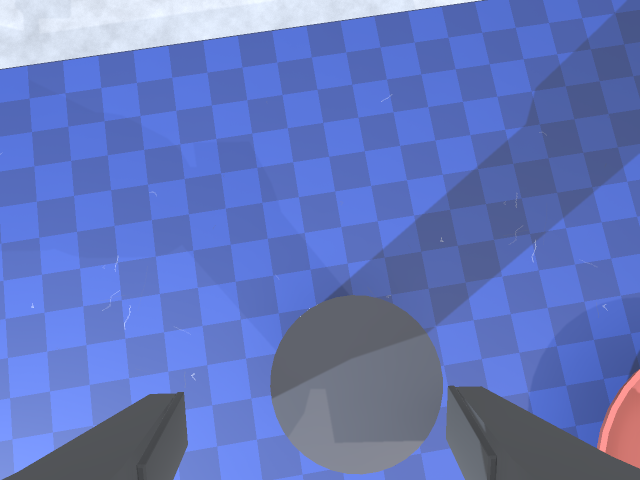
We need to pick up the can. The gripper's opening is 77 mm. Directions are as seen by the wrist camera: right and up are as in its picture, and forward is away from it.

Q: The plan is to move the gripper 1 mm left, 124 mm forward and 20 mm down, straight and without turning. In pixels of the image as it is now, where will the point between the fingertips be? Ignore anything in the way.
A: (316, 367)

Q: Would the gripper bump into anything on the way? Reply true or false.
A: true
